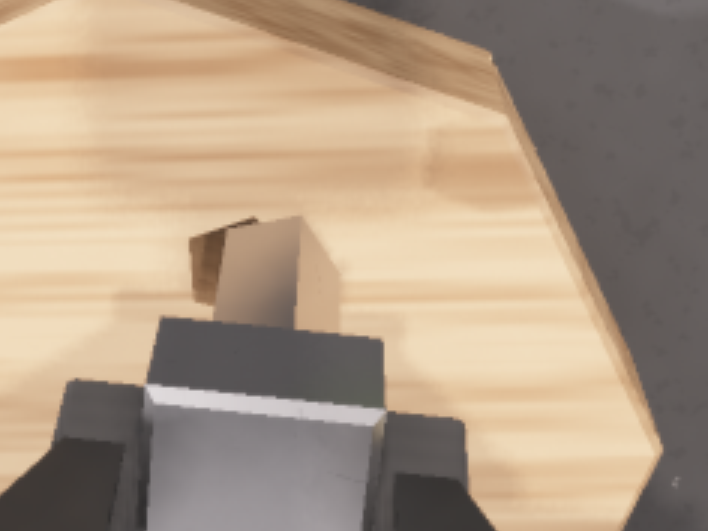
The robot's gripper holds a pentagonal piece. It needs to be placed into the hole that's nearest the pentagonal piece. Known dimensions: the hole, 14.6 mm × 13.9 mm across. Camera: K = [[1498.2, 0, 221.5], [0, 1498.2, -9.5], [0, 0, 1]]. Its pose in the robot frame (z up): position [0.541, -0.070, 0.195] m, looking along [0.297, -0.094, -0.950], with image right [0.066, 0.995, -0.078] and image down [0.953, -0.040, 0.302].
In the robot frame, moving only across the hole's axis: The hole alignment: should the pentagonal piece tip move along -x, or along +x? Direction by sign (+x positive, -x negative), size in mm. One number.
11.3
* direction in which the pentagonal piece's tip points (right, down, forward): [0.08, -0.30, 0.95]
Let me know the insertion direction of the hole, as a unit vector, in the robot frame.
[0.00, 0.00, -1.00]
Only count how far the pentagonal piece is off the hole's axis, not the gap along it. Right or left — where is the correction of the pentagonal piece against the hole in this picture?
Left
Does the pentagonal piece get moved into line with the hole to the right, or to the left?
left
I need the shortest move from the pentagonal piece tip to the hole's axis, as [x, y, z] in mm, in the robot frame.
[11.3, -6.3, 0.0]
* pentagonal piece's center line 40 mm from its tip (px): (256, 490)
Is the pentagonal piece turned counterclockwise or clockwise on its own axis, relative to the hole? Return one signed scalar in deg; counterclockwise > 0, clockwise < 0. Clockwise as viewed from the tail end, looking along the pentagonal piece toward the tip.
-8
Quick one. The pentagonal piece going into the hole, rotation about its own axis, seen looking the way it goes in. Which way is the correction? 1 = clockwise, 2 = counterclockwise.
2
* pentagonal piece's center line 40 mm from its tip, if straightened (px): (256, 490)
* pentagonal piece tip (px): (276, 268)
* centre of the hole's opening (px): (239, 269)
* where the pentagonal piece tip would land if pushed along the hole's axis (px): (283, 187)
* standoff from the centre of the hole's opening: 21.3 mm
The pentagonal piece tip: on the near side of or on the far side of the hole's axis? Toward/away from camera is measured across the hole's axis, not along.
near side
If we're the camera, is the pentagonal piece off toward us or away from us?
toward us
